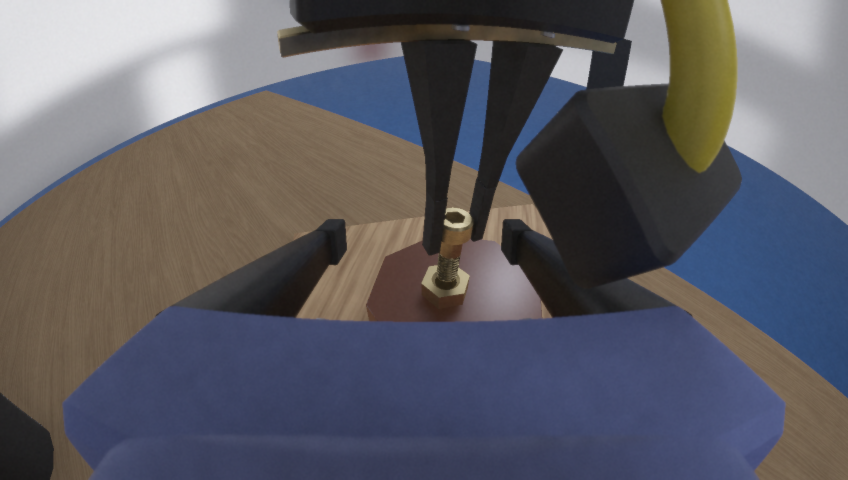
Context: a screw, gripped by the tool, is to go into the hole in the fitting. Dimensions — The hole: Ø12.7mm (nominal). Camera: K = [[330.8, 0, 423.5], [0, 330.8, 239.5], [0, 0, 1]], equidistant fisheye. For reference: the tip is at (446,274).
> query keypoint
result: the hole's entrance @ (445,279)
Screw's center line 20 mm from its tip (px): (450,248)
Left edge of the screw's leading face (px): (436,273)
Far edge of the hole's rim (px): (446,271)
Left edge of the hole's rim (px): (434,278)
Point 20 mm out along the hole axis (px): (447,253)
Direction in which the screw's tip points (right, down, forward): [-0.06, 0.76, 0.65]
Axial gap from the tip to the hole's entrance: 4.7 mm
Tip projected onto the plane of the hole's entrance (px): (446,280)

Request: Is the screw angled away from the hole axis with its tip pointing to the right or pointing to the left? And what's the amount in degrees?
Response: 3° left

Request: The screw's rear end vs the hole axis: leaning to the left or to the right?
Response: Right

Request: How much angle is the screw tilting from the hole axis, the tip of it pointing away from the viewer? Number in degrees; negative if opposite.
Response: 1
